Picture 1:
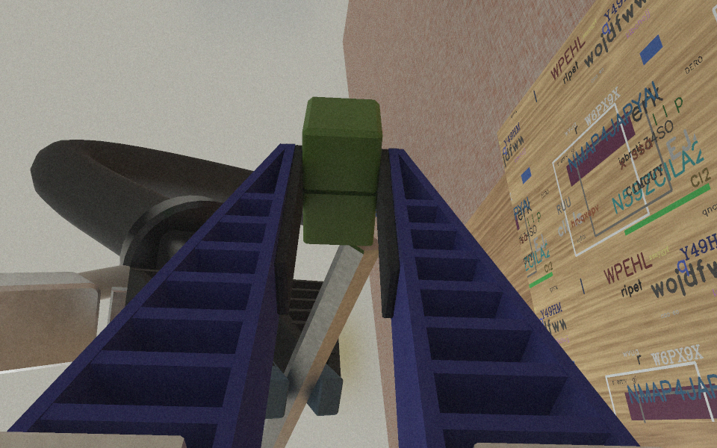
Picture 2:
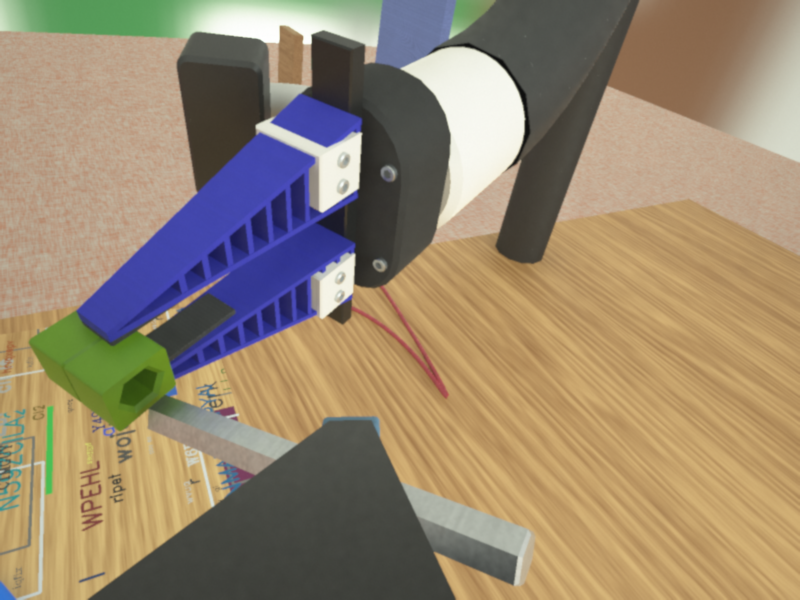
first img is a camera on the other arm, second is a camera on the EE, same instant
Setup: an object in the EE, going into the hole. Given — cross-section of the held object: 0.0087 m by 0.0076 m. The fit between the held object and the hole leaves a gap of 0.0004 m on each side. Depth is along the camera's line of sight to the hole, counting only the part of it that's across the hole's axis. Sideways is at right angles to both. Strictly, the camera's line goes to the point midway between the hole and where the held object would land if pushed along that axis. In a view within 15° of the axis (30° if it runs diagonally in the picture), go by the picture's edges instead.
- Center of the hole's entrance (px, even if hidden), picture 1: (339, 222)
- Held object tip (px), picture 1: (363, 240)
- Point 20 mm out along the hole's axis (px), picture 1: (336, 293)
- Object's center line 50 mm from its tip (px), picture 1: (294, 390)
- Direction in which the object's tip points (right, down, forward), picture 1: [0.35, -0.79, -0.50]
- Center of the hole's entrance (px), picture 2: (142, 389)
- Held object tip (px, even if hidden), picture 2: (162, 413)
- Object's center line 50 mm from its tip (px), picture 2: (355, 490)
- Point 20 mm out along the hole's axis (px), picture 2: (211, 438)
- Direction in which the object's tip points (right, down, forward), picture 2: [-0.86, -0.15, 0.49]
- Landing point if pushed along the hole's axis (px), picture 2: (148, 403)
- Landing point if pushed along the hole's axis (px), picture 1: (364, 223)

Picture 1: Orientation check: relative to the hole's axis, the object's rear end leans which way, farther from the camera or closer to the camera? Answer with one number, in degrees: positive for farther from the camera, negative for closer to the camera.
-4.1

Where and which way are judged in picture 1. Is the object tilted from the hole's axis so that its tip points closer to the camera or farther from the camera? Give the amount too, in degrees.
Farther, 4.1 degrees

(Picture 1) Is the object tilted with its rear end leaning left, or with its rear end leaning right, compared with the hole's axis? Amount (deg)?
Left, 17.5 degrees

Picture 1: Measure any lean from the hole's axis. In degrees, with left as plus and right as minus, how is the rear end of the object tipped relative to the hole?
+17.5°

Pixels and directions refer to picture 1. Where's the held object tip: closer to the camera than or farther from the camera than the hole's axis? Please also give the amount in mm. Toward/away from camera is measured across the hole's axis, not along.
0.0 mm

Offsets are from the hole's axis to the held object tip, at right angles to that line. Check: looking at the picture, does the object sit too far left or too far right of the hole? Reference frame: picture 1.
Too far right

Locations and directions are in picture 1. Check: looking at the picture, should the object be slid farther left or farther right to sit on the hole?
Farther left

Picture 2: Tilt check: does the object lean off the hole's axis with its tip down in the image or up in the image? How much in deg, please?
Down, 8.8 degrees

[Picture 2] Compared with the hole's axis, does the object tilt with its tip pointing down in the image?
Yes
